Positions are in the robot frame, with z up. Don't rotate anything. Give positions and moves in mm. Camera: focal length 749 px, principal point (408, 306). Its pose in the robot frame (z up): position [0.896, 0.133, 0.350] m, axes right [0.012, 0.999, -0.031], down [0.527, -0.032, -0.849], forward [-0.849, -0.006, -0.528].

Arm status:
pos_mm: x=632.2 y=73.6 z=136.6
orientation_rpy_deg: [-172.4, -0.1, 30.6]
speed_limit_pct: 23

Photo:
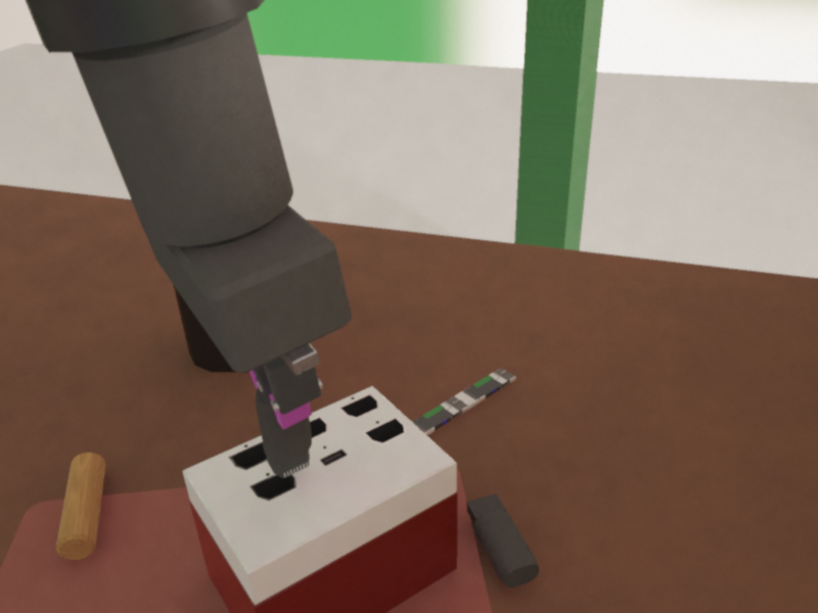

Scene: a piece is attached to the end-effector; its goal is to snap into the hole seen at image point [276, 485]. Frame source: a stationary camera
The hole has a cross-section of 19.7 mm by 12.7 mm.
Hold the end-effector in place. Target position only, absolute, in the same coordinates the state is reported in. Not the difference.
x=632.2 y=73.6 z=136.6
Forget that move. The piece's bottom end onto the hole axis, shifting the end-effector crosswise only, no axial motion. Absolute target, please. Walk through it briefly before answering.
Now at x=632.2 y=73.6 z=136.6
Move by x=5.1 y=-7.8 z=0.0
x: 632.2 + 5.1 = 637.3
y: 73.6 - 7.8 = 65.8
z: 136.6 + 0.0 = 136.6
=> x=637.3 y=65.8 z=136.6
